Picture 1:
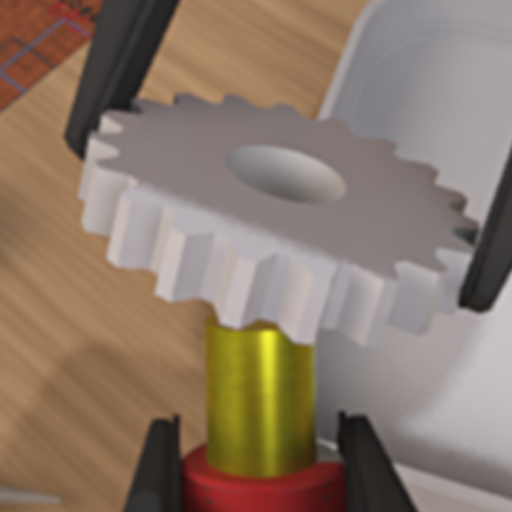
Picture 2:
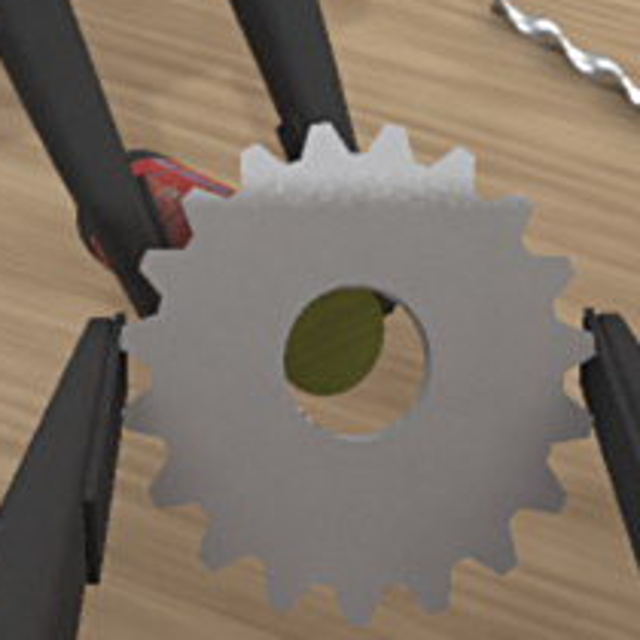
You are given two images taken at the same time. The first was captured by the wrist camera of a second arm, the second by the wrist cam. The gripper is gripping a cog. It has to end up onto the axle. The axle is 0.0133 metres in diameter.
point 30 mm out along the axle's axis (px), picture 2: (453, 414)
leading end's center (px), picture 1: (270, 231)
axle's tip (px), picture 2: (329, 334)
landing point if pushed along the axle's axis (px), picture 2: (316, 335)
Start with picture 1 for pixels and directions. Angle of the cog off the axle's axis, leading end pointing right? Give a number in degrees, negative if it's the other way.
-15
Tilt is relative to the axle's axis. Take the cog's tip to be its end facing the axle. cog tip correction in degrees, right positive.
15
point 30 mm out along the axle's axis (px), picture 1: (254, 68)
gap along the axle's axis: 10.6 mm
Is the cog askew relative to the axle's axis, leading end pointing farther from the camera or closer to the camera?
farther
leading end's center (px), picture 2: (353, 360)
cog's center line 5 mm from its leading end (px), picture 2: (356, 360)
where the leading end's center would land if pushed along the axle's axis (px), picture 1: (272, 319)
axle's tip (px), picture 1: (259, 319)
